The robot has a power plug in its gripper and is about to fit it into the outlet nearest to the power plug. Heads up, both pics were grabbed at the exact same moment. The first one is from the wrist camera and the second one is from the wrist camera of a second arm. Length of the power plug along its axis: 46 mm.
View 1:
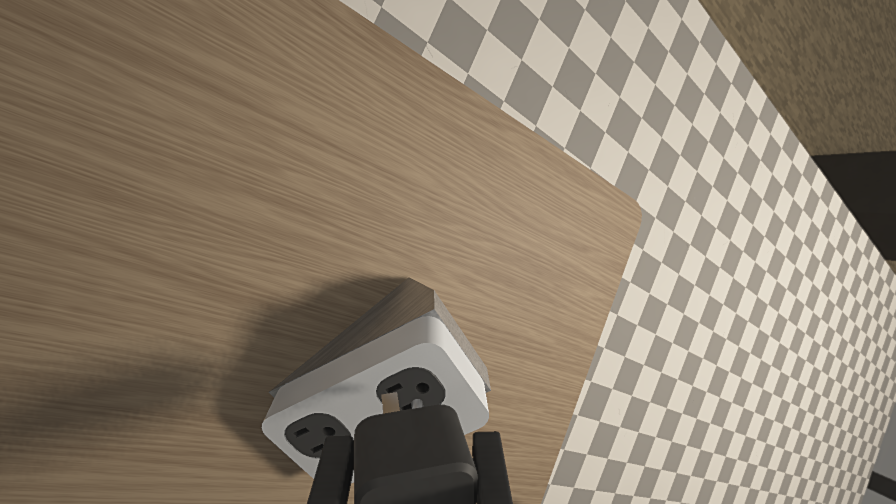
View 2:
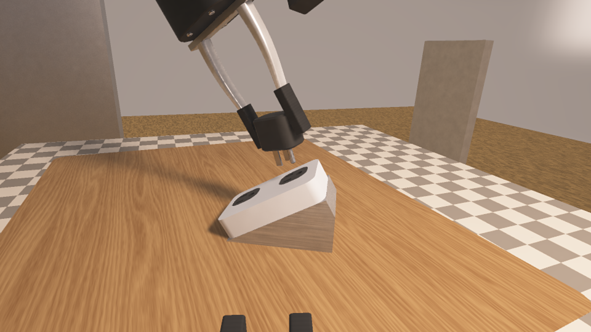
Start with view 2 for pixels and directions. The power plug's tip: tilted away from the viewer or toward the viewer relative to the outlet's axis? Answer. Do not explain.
Away
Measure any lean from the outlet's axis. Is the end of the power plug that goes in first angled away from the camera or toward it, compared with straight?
away
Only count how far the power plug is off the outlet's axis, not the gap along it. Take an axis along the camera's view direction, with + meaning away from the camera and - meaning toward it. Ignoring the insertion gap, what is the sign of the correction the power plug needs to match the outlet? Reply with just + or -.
-
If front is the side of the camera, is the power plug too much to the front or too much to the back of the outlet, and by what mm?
Too much to the back, 5.3 mm.
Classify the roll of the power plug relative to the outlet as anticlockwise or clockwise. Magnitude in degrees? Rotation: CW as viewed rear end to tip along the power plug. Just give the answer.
Clockwise, 29°
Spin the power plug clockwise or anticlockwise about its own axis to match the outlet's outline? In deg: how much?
Anticlockwise, 29°
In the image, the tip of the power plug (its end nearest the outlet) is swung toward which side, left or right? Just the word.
left
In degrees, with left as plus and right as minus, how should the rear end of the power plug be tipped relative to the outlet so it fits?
+11°
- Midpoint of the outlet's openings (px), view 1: (411, 393)
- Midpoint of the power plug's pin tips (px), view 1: (402, 405)
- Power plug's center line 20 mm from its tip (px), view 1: (408, 442)
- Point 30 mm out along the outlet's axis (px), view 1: (407, 453)
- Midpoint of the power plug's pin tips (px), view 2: (288, 162)
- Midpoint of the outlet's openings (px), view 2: (293, 175)
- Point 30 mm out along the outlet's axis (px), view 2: (277, 146)
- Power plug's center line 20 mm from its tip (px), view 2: (282, 142)
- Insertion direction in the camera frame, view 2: [0.46, 0.86, 0.23]
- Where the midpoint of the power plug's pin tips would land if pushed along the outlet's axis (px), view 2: (294, 173)
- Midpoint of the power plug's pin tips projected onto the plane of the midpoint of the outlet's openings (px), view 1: (404, 385)
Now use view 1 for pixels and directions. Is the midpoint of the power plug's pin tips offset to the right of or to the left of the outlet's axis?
Left
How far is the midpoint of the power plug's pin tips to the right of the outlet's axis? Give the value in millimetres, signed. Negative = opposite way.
-3.2
